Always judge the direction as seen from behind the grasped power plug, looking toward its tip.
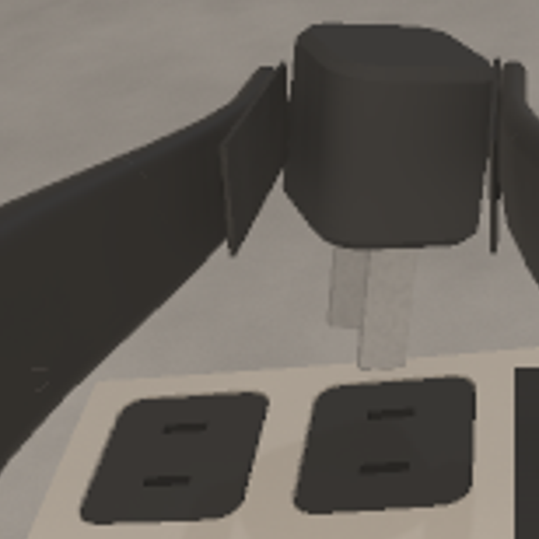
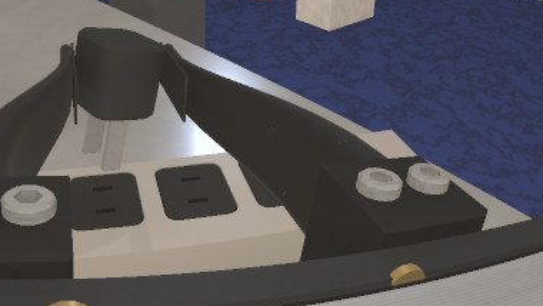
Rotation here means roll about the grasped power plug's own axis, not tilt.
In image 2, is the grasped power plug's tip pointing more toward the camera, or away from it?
Away

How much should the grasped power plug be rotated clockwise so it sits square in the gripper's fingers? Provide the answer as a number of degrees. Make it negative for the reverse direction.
25.0
